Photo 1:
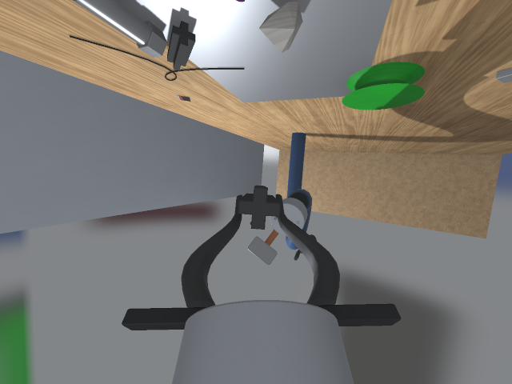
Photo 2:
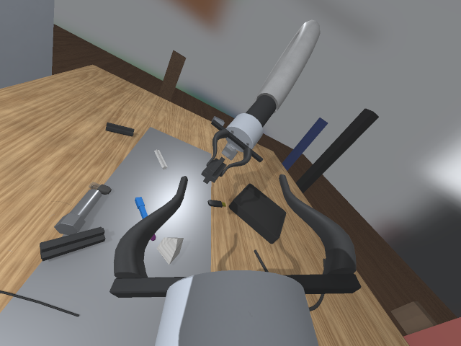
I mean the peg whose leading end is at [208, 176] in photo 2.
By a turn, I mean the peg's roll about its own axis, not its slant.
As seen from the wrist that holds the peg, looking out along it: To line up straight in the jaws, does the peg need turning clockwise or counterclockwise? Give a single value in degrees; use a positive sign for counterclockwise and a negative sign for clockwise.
+5
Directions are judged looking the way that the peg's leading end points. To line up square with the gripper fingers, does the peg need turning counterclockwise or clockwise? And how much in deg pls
5° counterclockwise
